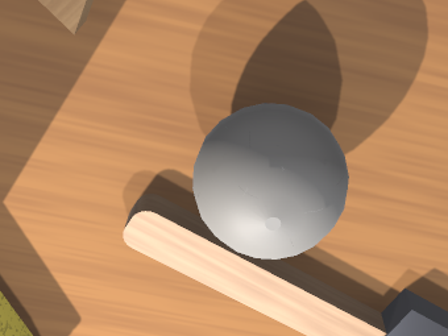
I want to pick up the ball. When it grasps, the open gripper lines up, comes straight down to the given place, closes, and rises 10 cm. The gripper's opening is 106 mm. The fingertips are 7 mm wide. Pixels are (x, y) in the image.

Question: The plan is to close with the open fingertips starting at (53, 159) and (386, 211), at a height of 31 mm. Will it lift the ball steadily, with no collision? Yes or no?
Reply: Yes
